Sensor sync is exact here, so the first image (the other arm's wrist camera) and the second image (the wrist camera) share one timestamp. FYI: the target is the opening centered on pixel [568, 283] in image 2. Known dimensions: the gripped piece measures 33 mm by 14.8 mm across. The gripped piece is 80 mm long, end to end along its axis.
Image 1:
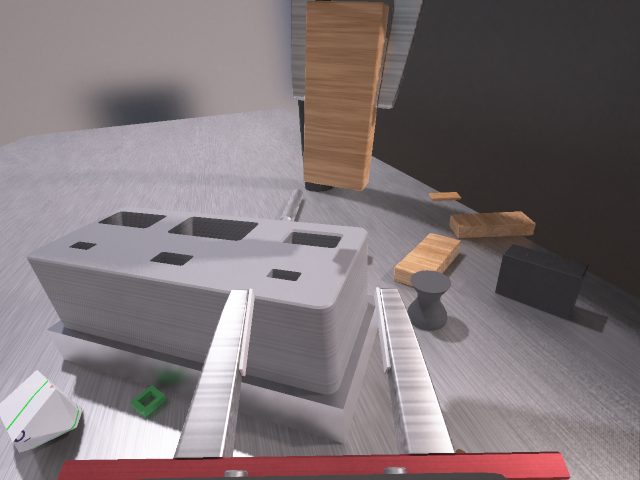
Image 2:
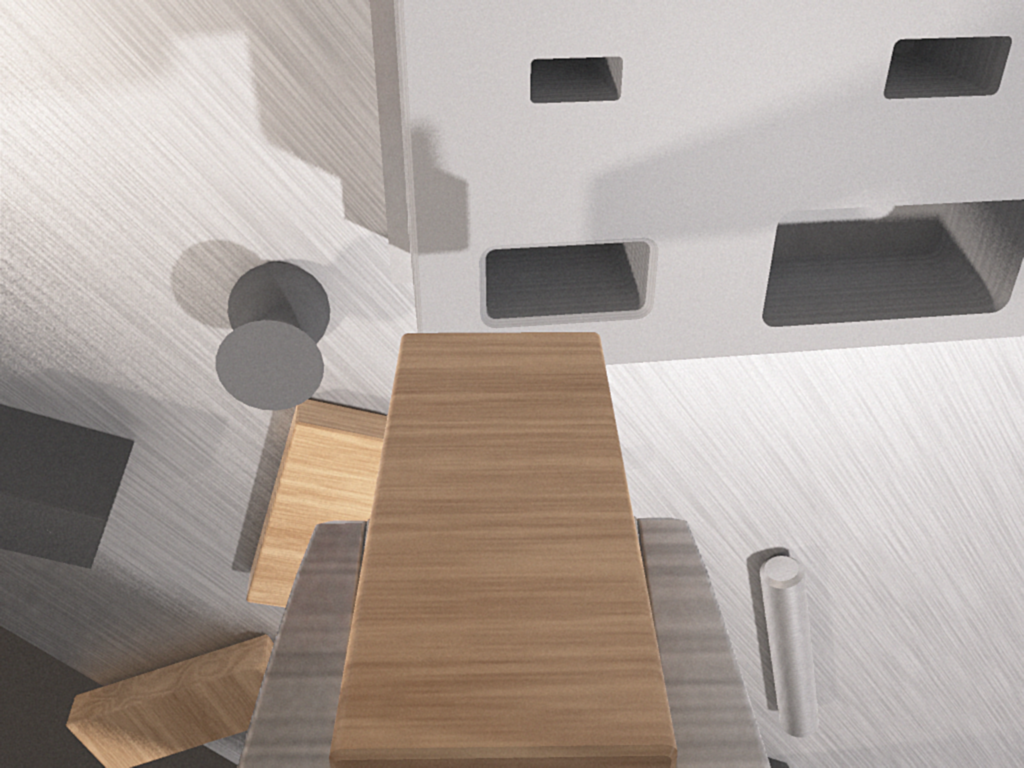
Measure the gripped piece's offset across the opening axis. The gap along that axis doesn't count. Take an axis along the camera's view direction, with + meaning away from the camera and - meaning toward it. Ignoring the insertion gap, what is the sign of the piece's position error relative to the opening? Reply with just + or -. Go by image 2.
-
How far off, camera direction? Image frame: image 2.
9.6 mm too close to the camera.
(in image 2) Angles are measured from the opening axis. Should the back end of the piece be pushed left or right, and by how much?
Right, 6.4°
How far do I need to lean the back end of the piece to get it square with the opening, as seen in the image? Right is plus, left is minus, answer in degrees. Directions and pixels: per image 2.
6.4°
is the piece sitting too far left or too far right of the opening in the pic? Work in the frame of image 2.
too far left
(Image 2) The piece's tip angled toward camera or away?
away
